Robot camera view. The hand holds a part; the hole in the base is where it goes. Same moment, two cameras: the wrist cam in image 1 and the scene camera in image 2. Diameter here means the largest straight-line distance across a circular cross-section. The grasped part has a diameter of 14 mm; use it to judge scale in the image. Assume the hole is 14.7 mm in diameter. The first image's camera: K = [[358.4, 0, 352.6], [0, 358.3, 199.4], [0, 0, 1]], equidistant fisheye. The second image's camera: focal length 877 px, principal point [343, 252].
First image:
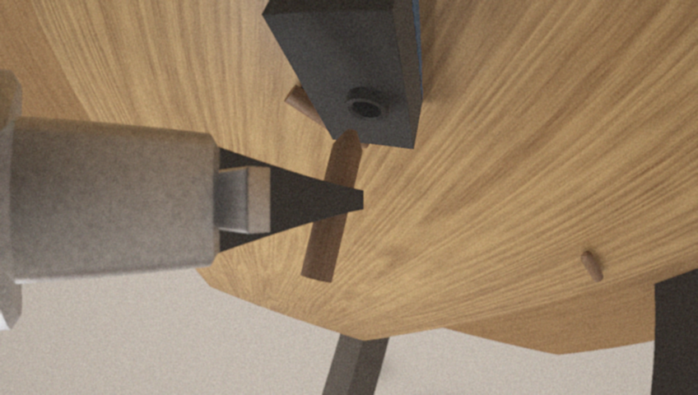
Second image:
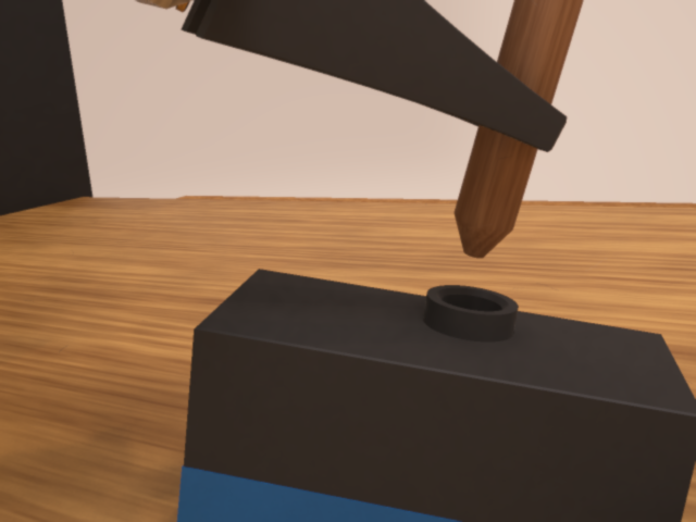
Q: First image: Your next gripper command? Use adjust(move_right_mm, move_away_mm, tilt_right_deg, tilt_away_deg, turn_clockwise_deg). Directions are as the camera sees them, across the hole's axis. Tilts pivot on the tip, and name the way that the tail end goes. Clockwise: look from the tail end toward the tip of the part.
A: adjust(3.9, 0.1, -1, -7, 0)
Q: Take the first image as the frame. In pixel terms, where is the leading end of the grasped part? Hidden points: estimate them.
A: [351, 130]
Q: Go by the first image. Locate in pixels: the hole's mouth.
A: [365, 111]
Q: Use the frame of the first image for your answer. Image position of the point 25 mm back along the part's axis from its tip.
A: [338, 183]
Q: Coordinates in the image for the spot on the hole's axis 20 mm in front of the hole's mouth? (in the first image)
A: [356, 149]
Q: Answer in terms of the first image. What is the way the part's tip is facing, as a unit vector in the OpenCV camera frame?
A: [0.23, -0.96, 0.15]
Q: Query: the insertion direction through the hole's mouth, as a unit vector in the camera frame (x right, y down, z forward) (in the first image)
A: [0.23, -0.94, 0.27]
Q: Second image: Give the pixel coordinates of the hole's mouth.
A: [472, 299]
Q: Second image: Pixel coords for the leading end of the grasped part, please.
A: [473, 254]
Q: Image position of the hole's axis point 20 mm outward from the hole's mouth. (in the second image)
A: [485, 217]
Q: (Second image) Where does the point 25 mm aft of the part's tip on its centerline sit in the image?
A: [504, 150]
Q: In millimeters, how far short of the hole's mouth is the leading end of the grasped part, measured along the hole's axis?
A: 11.7 mm
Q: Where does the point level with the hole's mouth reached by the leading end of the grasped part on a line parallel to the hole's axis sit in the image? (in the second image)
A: [465, 302]
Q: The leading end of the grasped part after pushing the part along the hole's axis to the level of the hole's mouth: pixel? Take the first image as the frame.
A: [357, 109]
